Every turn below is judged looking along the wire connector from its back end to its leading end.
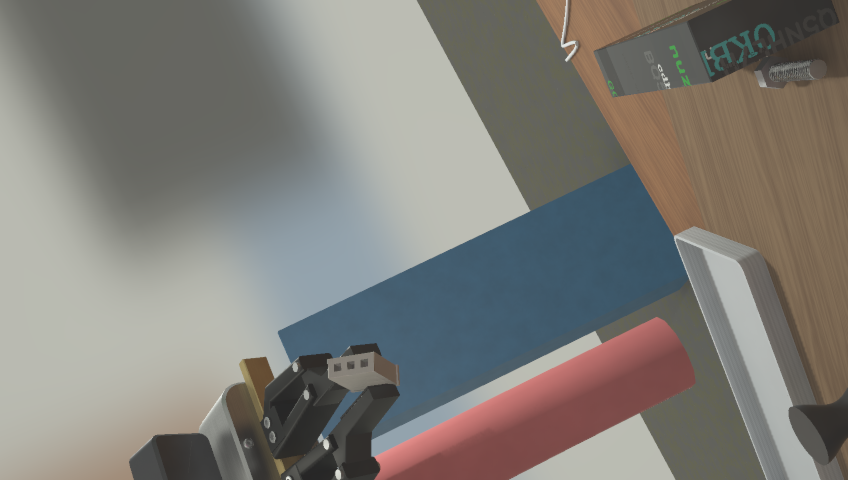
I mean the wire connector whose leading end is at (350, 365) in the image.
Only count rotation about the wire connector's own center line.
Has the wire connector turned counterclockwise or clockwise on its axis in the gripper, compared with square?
counterclockwise
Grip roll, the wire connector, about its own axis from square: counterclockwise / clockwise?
counterclockwise
